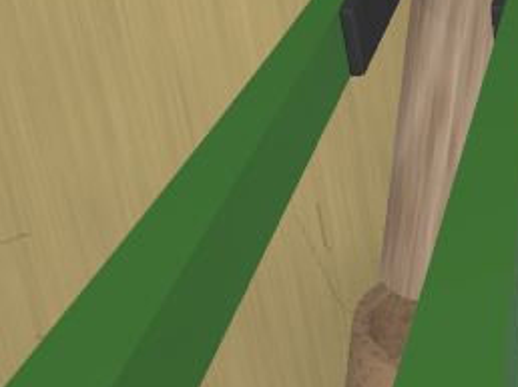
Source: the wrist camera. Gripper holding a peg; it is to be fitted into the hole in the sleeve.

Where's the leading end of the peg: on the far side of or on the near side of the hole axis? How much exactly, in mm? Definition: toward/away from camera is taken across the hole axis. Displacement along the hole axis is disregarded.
Far side, 0.1 mm

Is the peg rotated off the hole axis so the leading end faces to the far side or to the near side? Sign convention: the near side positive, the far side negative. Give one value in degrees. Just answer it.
0

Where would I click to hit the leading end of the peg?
(427, 271)

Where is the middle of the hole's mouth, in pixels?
(421, 317)

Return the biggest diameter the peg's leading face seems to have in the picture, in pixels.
85 px

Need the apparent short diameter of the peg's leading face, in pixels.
57 px

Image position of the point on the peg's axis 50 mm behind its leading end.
(455, 52)

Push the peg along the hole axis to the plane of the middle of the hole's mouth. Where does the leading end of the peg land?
(421, 317)

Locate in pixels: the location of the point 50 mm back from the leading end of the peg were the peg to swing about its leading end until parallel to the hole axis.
(454, 52)
